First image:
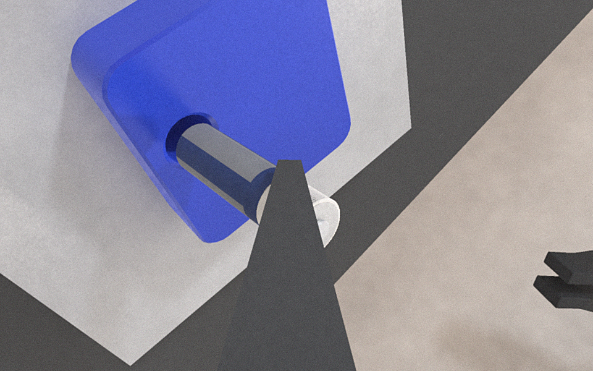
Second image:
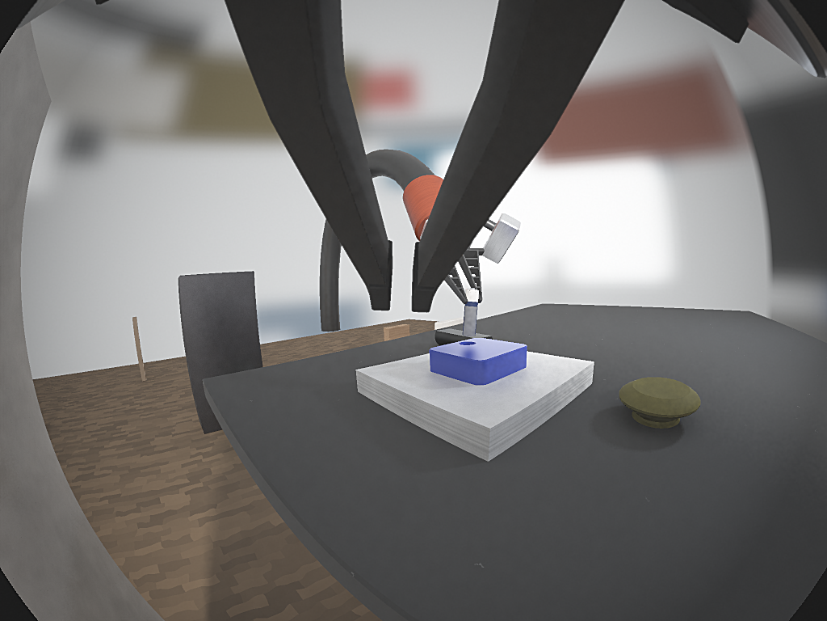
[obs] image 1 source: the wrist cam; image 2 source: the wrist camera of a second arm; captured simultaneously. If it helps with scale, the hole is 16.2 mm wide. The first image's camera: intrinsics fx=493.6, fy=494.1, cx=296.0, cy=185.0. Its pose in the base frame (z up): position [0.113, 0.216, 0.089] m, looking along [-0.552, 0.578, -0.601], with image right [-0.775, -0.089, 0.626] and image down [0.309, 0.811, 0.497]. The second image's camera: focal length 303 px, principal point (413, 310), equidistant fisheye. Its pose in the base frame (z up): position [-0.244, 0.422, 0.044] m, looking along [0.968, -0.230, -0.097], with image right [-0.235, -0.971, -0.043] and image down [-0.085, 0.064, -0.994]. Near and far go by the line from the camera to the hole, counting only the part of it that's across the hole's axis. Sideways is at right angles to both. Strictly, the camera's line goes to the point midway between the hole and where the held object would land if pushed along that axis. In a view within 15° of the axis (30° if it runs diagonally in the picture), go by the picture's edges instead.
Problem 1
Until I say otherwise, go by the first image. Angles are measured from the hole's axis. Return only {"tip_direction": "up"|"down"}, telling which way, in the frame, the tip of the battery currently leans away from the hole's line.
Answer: {"tip_direction": "down"}
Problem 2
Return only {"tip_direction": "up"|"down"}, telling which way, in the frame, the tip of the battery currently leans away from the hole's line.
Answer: {"tip_direction": "down"}
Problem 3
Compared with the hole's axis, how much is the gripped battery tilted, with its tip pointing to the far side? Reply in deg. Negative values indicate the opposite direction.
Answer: 4
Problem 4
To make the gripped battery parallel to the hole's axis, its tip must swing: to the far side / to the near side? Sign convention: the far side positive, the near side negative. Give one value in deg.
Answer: -4
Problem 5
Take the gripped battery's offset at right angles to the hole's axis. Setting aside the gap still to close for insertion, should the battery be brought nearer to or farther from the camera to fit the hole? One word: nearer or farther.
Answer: farther
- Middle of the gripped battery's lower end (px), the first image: (198, 147)
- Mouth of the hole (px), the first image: (192, 141)
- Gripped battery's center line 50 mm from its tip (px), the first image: (317, 229)
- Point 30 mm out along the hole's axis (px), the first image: (249, 192)
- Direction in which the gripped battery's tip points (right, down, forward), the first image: [-0.65, -0.41, 0.64]
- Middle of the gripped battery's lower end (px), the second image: (468, 335)
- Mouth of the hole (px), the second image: (467, 343)
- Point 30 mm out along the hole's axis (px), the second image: (466, 315)
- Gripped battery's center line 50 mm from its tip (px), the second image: (472, 289)
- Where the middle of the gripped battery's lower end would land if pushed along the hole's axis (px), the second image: (468, 342)
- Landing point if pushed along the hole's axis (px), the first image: (184, 134)
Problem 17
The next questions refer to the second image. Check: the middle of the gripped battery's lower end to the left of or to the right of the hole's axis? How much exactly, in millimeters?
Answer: Right, 1.8 mm
